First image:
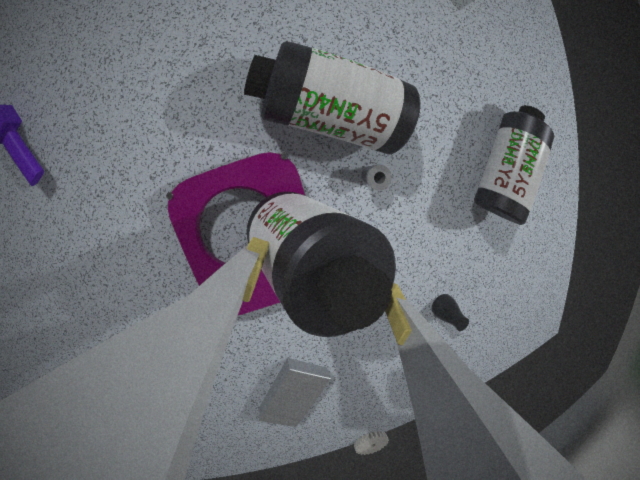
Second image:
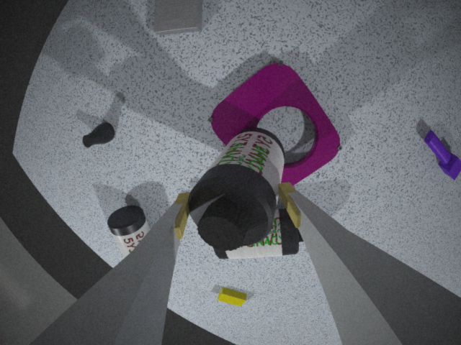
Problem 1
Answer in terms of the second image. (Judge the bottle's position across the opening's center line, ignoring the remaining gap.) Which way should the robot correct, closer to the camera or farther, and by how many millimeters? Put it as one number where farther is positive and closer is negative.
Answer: -8 mm
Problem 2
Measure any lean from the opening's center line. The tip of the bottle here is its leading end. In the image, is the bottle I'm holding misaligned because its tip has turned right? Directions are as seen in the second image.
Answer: Yes
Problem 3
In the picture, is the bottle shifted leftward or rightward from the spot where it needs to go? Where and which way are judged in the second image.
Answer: It's shifted leftward.
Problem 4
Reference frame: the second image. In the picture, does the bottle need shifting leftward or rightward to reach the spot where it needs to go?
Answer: It needs shifting rightward.
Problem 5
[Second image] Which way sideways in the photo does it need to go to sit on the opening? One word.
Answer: right
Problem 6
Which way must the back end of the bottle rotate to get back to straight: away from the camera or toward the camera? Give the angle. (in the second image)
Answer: Toward the camera, 3°
